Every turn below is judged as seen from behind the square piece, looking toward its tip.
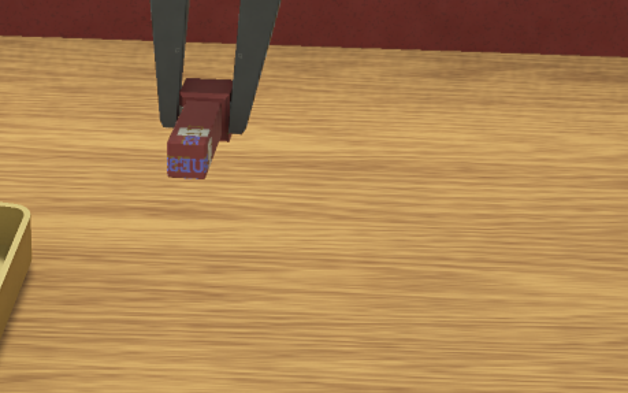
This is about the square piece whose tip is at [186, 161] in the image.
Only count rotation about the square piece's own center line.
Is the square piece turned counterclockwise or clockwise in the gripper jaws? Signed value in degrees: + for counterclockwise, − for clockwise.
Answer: -3
